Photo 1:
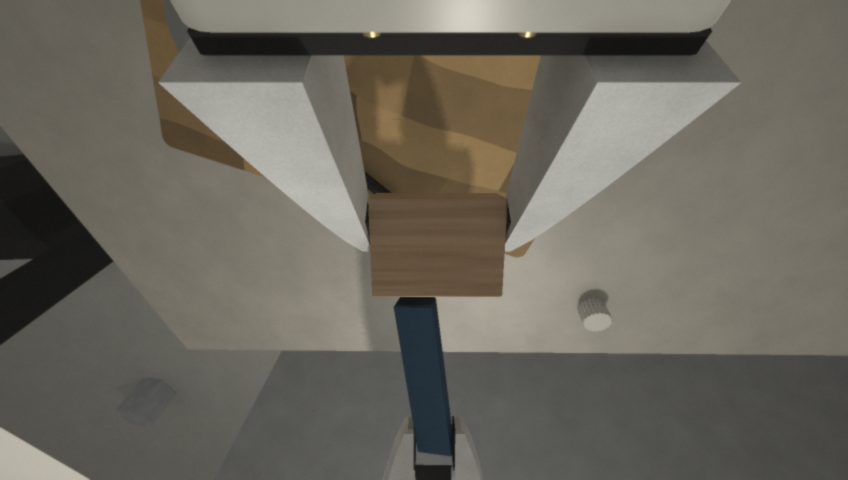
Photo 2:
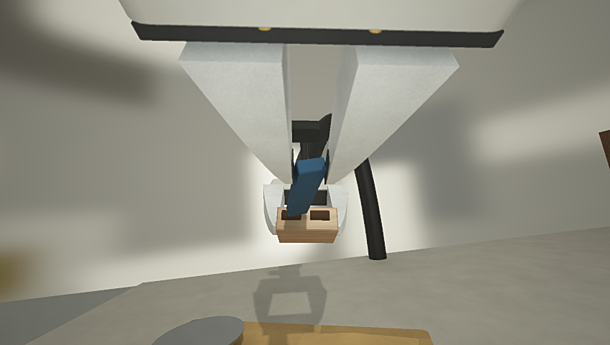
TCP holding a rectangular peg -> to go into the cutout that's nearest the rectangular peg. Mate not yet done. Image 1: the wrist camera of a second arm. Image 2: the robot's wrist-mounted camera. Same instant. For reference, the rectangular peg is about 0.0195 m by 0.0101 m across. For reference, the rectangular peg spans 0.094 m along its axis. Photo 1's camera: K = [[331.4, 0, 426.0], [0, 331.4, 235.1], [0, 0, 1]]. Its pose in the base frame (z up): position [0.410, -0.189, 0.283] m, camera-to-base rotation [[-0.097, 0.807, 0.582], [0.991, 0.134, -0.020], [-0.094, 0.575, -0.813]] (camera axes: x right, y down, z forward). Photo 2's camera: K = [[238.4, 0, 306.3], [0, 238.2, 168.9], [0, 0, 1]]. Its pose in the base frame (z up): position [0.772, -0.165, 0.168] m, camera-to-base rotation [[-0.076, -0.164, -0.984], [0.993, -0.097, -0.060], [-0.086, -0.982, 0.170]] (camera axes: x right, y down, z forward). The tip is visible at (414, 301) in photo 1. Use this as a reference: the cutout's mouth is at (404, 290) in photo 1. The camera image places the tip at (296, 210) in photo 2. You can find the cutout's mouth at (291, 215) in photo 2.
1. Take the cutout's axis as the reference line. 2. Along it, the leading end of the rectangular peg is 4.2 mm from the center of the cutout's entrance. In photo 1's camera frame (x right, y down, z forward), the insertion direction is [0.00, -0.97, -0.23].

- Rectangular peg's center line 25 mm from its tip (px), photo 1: (421, 344)
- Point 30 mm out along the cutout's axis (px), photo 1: (405, 344)
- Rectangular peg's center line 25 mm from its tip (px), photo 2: (299, 201)
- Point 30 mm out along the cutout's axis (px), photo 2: (290, 203)
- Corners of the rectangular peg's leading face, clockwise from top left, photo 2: (286, 208), (304, 204), (306, 212), (288, 216)
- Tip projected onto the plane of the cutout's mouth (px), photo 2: (296, 212)
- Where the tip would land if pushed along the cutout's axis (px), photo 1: (414, 293)
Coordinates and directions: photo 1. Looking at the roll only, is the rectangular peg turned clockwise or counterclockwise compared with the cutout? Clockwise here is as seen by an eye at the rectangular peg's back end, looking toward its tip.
Counterclockwise
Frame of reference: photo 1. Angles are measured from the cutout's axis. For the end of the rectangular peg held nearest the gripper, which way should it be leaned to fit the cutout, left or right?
left
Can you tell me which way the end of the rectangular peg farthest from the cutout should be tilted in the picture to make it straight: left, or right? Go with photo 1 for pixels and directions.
Left
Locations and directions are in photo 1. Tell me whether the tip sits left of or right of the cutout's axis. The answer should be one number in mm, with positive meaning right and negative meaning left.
5
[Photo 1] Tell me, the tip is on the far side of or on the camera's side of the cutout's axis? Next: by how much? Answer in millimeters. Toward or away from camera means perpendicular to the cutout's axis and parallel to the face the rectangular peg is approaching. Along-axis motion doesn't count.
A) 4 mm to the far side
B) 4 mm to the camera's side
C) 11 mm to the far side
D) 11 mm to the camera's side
B
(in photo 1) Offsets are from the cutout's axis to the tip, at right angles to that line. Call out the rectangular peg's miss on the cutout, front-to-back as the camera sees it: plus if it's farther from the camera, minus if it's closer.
-4 mm
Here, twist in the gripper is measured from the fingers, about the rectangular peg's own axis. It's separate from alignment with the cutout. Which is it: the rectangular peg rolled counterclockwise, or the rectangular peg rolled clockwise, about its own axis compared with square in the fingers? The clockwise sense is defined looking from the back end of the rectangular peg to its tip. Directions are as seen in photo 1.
Counterclockwise
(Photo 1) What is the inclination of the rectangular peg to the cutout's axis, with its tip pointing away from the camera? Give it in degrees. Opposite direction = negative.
-3
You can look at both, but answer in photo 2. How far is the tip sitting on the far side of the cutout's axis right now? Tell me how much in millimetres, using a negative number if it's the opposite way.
3
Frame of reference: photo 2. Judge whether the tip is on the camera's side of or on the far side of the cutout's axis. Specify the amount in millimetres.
3 mm to the far side
